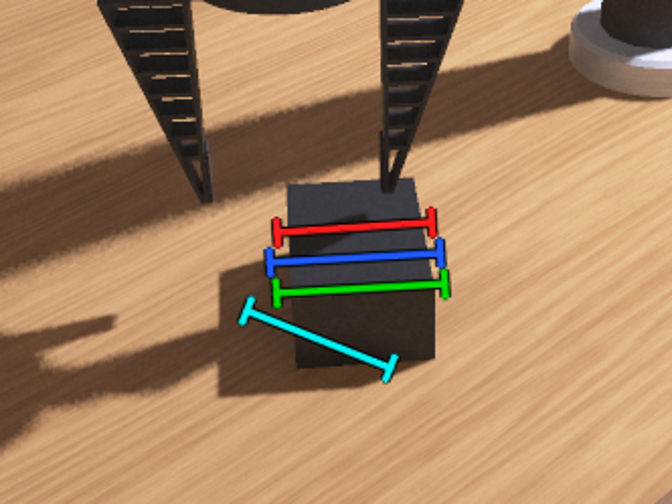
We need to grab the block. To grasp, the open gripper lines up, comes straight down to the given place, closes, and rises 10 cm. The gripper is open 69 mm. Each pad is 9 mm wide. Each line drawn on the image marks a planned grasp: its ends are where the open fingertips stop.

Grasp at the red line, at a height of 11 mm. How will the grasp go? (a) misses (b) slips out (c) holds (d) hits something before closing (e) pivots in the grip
c
